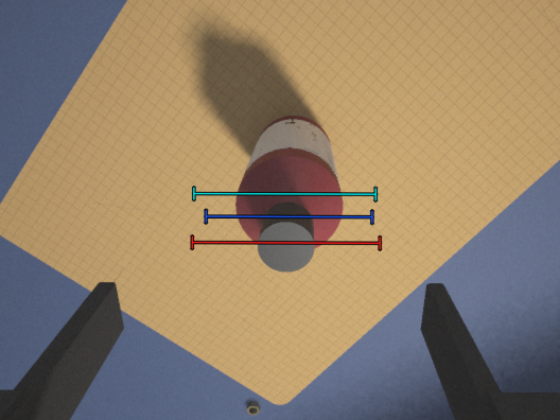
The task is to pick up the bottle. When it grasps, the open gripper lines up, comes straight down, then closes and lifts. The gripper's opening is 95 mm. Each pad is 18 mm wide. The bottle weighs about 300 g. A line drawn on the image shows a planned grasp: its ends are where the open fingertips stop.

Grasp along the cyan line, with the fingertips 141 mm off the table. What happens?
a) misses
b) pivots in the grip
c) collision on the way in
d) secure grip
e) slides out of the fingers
e
